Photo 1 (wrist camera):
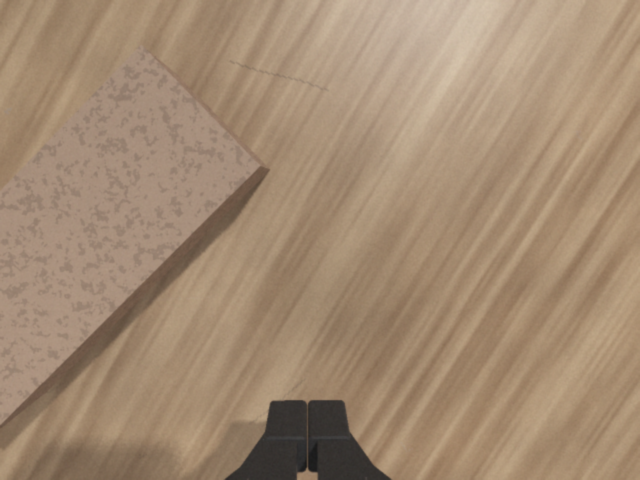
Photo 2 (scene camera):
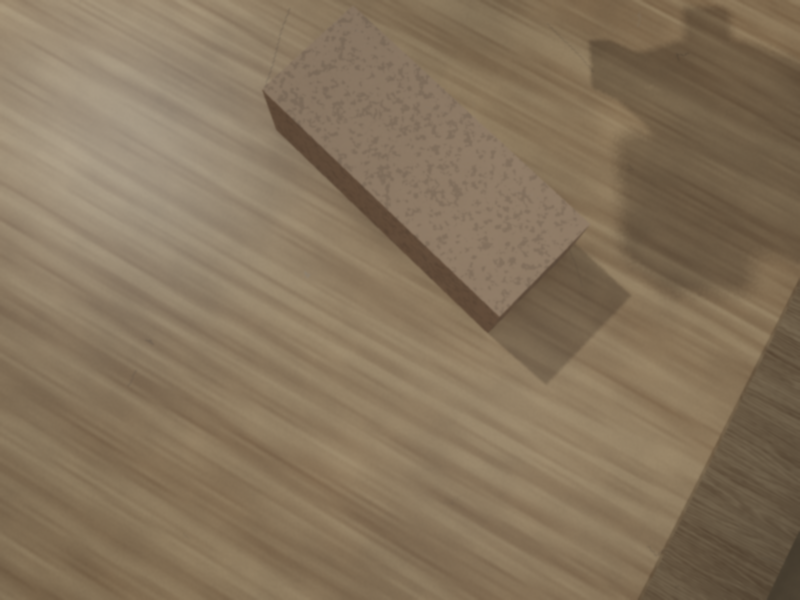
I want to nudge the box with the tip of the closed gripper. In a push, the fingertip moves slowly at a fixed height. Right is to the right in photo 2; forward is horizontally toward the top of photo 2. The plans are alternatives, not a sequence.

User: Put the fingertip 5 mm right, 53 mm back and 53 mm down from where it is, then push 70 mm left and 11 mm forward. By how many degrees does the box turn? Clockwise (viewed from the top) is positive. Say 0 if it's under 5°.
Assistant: -18

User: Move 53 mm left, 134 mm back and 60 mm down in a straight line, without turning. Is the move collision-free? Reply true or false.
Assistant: false

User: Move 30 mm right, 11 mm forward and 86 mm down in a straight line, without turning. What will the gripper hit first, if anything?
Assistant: The table
